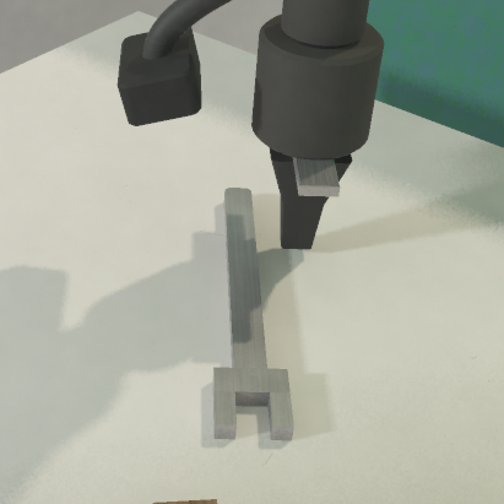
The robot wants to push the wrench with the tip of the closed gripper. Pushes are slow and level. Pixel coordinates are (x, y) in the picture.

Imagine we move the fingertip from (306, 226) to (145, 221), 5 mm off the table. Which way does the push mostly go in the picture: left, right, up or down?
left

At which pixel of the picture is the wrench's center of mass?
(245, 307)

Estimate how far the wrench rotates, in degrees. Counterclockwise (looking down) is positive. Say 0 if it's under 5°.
32
